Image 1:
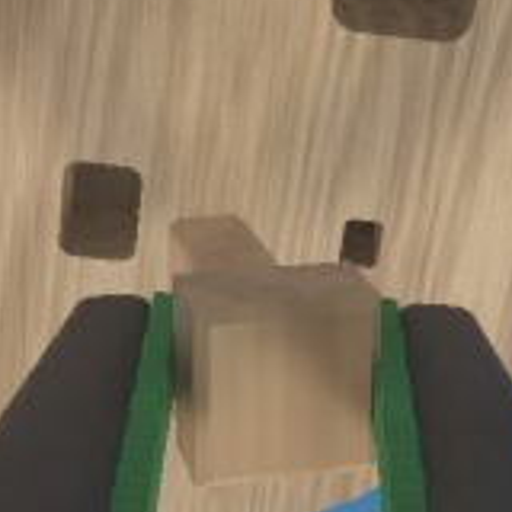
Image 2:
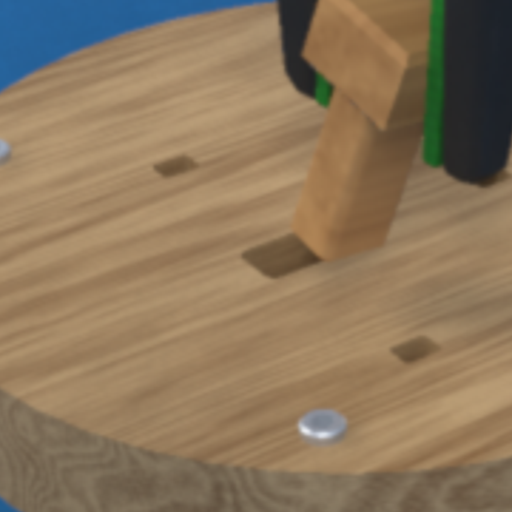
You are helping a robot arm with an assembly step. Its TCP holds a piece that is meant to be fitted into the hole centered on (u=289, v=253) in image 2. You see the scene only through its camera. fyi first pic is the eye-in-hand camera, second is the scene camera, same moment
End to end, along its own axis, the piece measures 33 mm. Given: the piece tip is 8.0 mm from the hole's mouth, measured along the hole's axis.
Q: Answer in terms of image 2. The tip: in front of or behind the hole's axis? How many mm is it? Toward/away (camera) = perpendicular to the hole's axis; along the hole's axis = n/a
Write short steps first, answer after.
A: Image 2: tip at (336, 238), hole at (289, 253)
Image 1: tip at (206, 266), hole at (99, 212)
Let g be the gap along the axis, d the offset away from image 2's camera, and s the offset to the right in image 2
s ≈ 5.8 mm
In image 2 it looks 1.6 mm out along the axis: 0.85 g + 0.53 d - 0.01 s = 1.6
In image 1 it looks 11.3 mm across the axis (right is positive): -0.91 d + 0.41 s = 11.3
Solving: g = 8.1 mm, d = -9.8 mm
Final answer: 9.8 mm in front

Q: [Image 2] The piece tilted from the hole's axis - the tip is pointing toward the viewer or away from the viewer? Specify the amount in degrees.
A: 5 deg away

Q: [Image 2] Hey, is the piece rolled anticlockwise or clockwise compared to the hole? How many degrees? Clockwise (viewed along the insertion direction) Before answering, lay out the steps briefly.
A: Across its tip, its midline runs from (320, 222) to (353, 254)
Matched to the hole, that would run from (322, 222) to (350, 254)
So it's rolled about 6° anticlockwise
Final answer: 6 deg anticlockwise

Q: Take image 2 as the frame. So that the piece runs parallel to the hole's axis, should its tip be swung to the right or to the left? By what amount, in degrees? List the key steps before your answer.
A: Tip at (336, 238)
30 mm back along its center line: (406, 32)
If it were straight, that would be at (327, 12)
The difference has a component of 77.9 px to the right
At about 8.8 px/mm, that's 77.9 / 8.8 = 8.9 mm
Its tail end leans asin(8.9 / 30) = 17° that way, so its tip points to the left
Final answer: 17 deg right
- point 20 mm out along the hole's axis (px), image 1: (73, 311)
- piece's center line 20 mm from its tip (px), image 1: (253, 338)
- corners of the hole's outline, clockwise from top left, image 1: (63, 158), (143, 168), (134, 263), (57, 254)
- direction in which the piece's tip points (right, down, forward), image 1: [-0.24, -0.30, 0.92]
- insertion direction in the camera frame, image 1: [0.02, -0.47, 0.88]
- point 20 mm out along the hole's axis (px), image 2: (282, 112)
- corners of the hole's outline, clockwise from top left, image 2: (236, 253), (307, 226), (343, 253), (271, 281)
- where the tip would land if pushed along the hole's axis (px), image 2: (338, 293)
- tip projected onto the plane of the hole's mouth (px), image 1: (210, 229)

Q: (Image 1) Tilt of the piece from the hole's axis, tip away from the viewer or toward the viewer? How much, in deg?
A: 13 deg away

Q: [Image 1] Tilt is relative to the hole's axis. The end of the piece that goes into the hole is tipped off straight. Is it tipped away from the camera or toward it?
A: away
